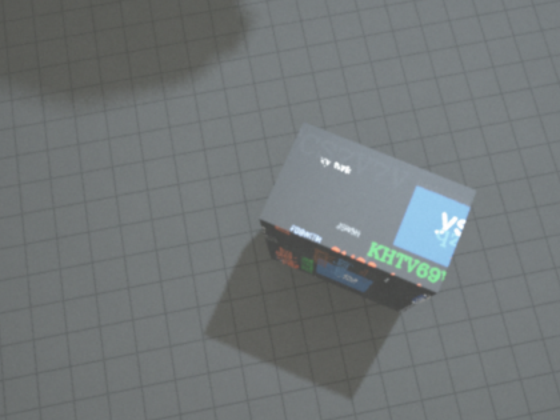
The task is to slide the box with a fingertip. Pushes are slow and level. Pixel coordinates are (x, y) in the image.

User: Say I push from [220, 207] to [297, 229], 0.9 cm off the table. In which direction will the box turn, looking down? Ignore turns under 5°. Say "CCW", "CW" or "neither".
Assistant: neither
